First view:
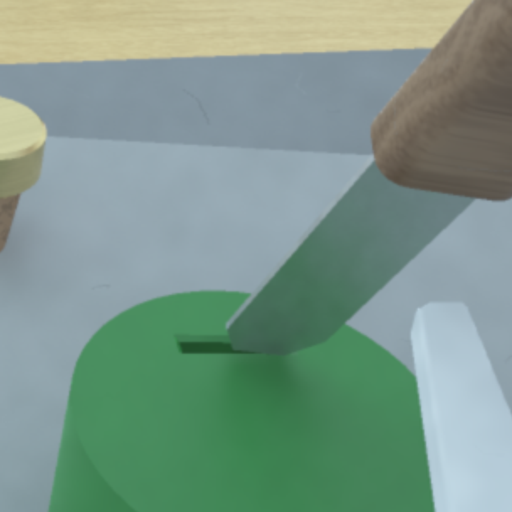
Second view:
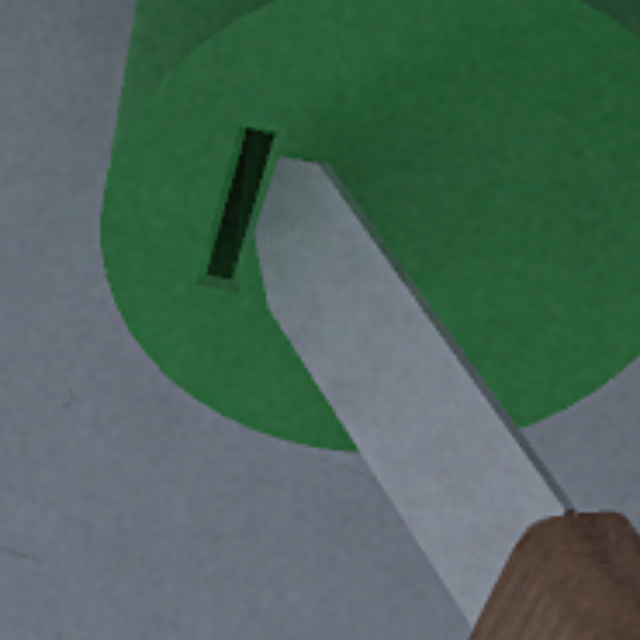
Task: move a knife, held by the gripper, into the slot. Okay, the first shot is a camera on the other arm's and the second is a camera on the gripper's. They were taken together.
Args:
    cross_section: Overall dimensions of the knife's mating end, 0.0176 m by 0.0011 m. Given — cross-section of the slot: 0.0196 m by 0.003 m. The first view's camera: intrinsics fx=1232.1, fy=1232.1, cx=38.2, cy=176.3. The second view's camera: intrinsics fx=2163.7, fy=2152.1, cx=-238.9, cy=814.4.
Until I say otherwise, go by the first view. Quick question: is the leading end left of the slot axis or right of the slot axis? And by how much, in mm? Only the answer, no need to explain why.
4.0 mm right
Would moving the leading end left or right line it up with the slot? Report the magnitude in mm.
4.0 mm left
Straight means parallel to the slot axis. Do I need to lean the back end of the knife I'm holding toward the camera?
No.
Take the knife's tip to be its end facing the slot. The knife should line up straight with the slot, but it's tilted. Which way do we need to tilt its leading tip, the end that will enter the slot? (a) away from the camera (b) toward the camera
b
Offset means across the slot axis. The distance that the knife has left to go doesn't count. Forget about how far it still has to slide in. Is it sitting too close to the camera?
Yes
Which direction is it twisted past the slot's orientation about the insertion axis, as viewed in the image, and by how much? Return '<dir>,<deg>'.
clockwise,4
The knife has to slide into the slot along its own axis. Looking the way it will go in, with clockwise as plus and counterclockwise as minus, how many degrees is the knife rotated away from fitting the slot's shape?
+4°
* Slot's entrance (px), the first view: (235,344)
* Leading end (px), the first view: (258,351)
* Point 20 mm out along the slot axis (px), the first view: (260,253)
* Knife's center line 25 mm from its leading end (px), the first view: (318,288)
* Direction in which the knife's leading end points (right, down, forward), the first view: [-0.23, 0.51, 0.83]
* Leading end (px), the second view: (268,195)
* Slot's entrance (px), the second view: (238,211)
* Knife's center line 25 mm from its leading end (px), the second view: (363,335)
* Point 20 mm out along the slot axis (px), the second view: (225,331)
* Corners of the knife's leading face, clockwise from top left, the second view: (278,156), (283,156), (258,232), (253,232)
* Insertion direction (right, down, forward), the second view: [0.20, -0.79, 0.59]
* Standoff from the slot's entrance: 0.7 mm
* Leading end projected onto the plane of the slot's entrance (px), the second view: (268,190)
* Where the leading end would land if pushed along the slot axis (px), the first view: (257,354)
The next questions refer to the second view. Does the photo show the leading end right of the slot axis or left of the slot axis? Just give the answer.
Right
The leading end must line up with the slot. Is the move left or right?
Left
